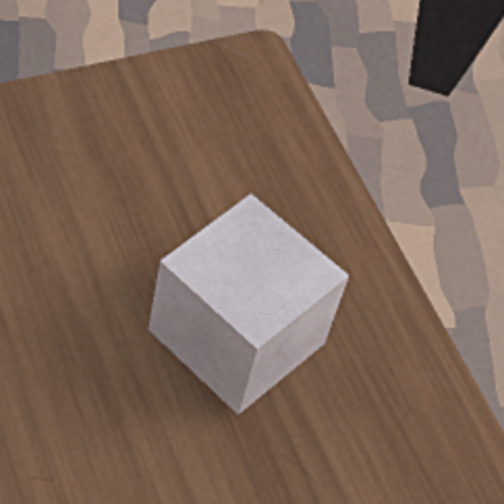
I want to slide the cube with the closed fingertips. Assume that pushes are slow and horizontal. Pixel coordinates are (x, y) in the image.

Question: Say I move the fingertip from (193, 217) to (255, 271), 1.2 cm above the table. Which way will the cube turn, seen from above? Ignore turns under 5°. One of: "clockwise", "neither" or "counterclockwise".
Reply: clockwise
